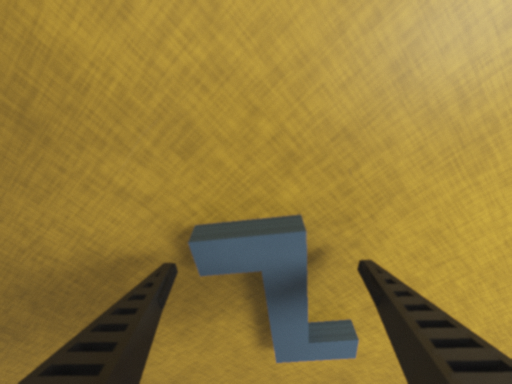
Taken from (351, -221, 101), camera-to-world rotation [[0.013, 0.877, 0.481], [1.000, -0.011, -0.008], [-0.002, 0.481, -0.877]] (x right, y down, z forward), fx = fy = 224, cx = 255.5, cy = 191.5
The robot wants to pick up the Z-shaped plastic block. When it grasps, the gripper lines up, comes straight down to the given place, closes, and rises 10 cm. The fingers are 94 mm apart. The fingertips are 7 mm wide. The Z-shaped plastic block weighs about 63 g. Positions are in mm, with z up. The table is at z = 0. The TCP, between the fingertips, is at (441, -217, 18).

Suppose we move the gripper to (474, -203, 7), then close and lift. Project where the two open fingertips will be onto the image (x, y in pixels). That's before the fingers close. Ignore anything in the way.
(213, 290) and (362, 288)

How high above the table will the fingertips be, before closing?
7 mm

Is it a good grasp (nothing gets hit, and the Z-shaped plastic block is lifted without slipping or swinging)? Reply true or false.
true

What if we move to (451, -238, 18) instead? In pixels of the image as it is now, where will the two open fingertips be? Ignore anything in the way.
(141, 280) and (314, 277)
